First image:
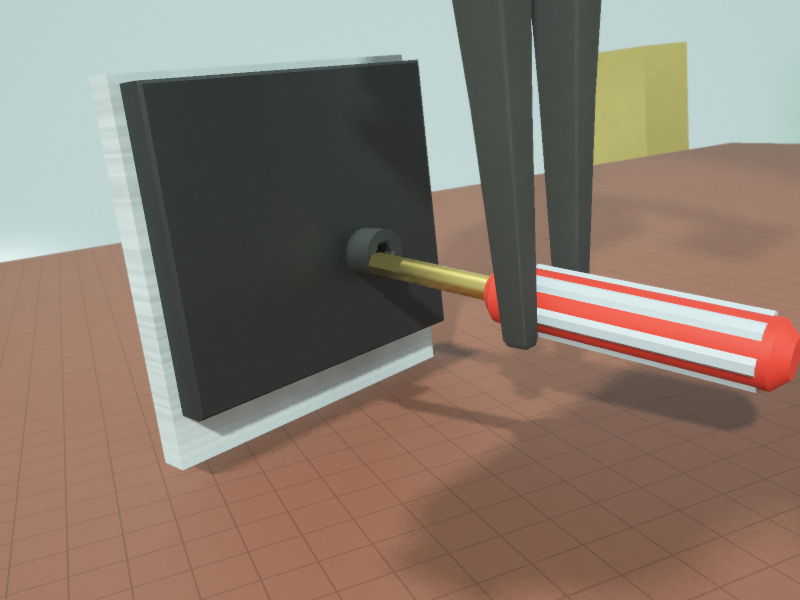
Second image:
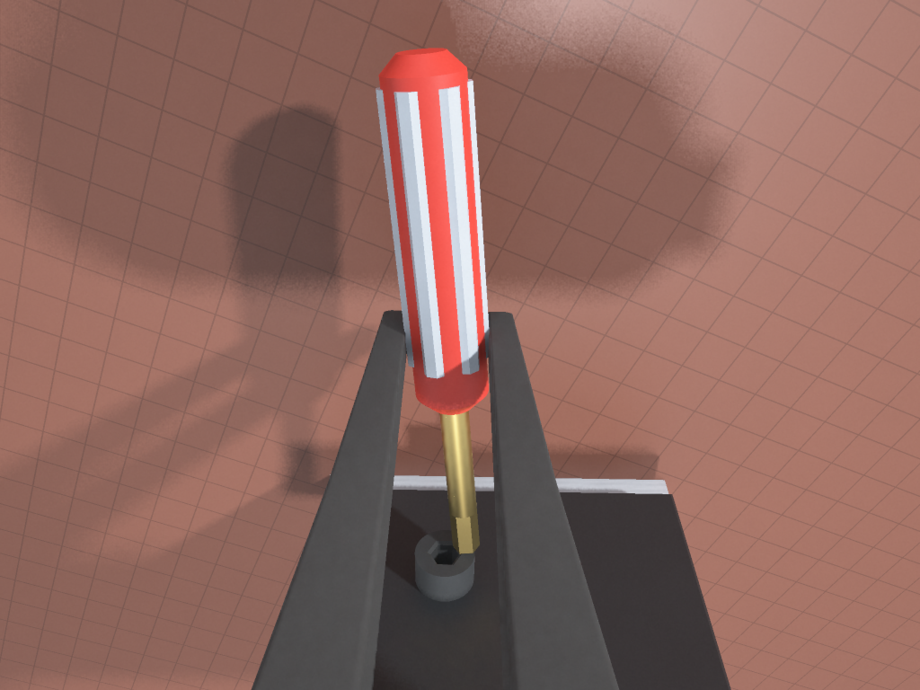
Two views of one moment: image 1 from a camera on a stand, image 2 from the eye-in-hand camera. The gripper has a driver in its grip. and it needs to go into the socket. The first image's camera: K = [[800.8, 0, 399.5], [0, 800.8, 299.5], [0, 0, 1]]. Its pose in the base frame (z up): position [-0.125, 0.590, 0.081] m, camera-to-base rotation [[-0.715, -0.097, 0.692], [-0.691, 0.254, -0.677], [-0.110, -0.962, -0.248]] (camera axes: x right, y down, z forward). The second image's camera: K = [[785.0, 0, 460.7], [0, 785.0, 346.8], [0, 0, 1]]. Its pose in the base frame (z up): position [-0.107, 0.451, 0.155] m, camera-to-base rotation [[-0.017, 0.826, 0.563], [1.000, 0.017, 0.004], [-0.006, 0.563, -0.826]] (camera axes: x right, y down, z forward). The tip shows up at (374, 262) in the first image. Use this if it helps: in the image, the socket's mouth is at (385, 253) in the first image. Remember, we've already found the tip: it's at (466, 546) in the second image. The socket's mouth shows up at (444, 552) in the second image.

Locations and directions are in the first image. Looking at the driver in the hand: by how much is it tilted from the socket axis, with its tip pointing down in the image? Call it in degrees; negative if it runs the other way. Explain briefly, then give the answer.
Tip at (374, 262)
50 mm back along its center line: (549, 302)
If it were straight, that would be at (538, 277)
The difference has a component of 24.1 px down in the image
At about 4.64 px/mm, that's 24.1 / 4.64 = 5.2 mm
Its back end leans asin(5.2 / 50) = 6° that way, so its tip points up in the image
=> -6

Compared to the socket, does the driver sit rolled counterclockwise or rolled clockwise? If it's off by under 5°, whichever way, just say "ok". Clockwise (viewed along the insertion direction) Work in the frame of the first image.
ok

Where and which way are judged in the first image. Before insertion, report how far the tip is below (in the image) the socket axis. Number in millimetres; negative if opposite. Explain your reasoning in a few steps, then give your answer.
Tip at (374, 262), socket at (385, 253)
Gap along the axis ≈ 0.6 mm
Pushed straight in, it lands at (373, 262)
Its miss has a component of 9.7 px down in the image
Scale that way ≈ 3.89 px/mm
Offset = 9.7 / 3.89 = 2.5 mm
=> 2.5

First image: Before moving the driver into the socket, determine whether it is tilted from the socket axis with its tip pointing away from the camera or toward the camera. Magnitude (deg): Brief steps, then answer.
If it were straight, the driver would be seen about 44° from end-on
It's seen about 52° from end-on
Its back end leans 52 - 44 = 8° away from the camera, so its tip points toward the camera
=> Toward, 8°

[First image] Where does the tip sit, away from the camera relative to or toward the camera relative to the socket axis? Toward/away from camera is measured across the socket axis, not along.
Toward

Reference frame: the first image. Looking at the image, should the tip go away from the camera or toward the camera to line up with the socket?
Away
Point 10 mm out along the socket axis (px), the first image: (413, 256)
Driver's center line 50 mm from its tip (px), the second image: (447, 337)
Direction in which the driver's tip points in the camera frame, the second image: [0.07, 0.89, 0.44]
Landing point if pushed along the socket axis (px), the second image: (466, 548)

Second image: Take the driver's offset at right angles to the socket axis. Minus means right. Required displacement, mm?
4.6 mm

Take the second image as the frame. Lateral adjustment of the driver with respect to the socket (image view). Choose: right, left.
Left
